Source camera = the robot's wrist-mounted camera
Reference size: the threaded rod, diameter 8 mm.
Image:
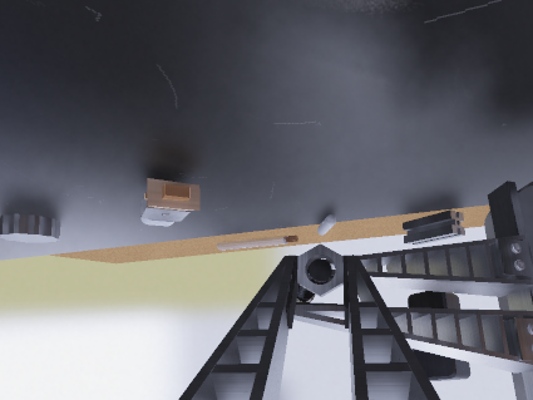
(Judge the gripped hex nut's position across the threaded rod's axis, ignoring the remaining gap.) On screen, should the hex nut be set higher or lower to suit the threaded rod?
higher
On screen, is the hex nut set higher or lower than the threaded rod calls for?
lower
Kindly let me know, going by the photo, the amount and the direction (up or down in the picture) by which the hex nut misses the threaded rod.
Down, 2.3 mm
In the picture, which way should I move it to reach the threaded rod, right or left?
right
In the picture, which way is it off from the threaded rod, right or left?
left
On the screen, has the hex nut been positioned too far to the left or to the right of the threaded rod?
It has been positioned too far to the left.
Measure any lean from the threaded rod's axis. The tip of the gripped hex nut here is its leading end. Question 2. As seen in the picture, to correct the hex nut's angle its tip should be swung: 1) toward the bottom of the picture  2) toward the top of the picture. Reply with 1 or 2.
1
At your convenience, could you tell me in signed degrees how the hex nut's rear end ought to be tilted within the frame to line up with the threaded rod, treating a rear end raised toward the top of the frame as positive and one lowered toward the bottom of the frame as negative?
+11°
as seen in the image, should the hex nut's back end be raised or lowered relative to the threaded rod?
it should be raised.
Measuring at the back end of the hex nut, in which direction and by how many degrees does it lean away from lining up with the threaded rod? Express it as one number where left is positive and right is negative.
+17°
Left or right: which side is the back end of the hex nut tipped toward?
Left
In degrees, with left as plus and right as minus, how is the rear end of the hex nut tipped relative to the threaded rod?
+17°
